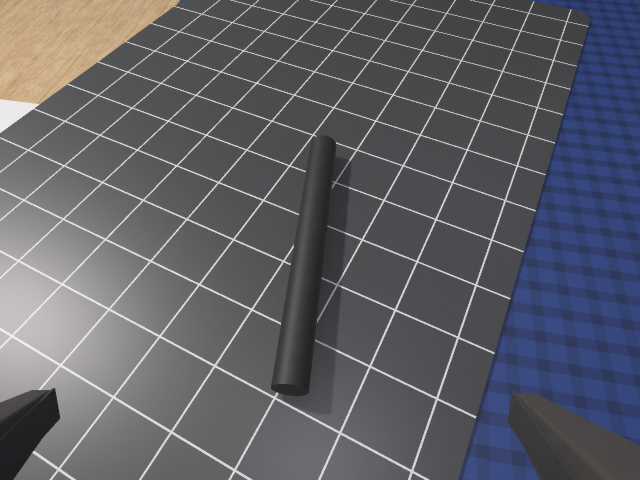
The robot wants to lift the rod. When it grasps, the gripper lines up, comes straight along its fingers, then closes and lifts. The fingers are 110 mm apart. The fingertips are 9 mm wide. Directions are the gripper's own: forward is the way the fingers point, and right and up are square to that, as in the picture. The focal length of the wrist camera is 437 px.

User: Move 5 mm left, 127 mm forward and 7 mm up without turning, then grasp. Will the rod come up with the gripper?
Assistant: Yes.

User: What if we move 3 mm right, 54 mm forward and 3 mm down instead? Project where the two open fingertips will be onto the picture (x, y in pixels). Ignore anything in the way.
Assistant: (154, 319) and (455, 321)

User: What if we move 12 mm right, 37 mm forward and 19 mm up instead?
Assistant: (157, 280) and (508, 281)

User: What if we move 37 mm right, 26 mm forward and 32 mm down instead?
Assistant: (236, 442) and (583, 445)

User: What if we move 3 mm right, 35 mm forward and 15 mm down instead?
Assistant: (138, 377) and (471, 379)

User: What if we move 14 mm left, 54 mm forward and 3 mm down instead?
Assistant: (109, 320) and (410, 321)
